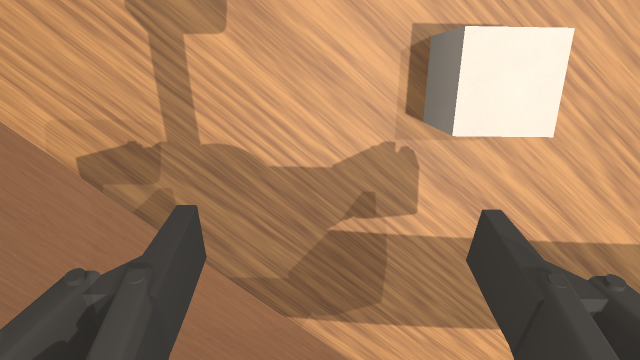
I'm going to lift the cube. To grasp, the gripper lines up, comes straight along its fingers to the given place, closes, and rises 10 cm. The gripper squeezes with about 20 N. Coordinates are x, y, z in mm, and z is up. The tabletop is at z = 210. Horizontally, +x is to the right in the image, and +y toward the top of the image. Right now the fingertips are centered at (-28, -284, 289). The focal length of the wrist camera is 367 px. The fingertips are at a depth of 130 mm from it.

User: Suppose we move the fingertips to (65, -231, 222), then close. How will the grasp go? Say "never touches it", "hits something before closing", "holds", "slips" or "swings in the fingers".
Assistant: holds

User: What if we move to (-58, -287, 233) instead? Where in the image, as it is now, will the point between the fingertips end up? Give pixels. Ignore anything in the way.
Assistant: (271, 190)

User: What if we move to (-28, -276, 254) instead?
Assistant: (333, 182)
